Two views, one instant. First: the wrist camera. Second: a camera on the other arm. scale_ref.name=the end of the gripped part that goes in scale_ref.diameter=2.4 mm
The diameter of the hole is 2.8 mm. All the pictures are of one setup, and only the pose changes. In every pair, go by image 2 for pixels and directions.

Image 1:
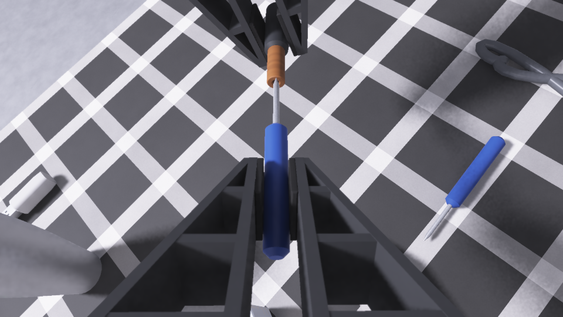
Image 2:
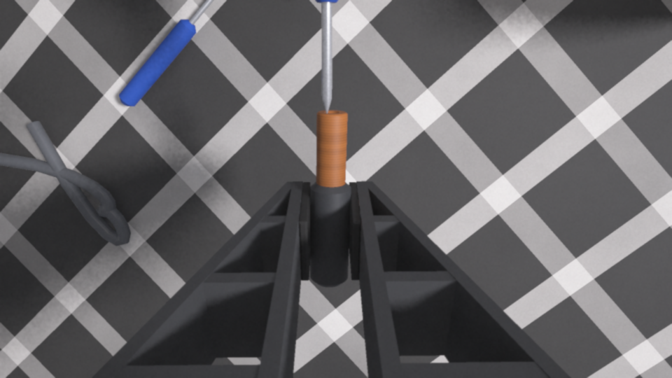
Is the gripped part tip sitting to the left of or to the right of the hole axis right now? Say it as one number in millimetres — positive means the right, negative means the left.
-1

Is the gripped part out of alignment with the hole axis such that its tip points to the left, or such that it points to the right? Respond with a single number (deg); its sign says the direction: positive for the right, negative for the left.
0.9

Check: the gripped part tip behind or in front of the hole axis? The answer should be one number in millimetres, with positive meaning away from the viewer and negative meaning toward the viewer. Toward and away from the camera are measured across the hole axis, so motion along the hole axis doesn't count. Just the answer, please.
-3

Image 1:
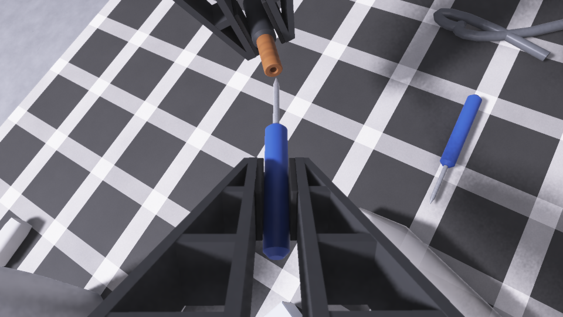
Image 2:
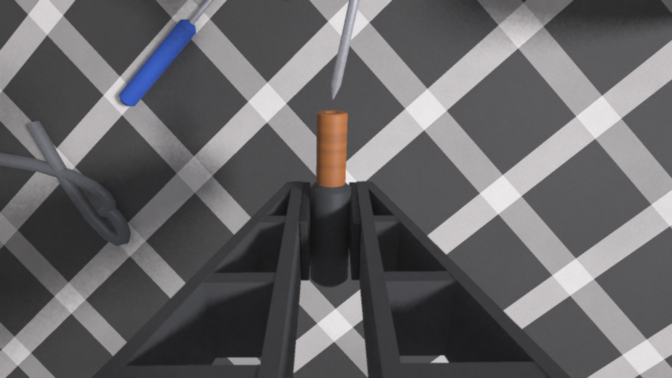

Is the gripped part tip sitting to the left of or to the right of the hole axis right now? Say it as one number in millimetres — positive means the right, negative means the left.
0

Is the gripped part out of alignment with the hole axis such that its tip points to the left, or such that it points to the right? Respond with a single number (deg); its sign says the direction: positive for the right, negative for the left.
-11.3

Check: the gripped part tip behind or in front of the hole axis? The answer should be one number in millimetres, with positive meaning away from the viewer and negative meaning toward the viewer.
1
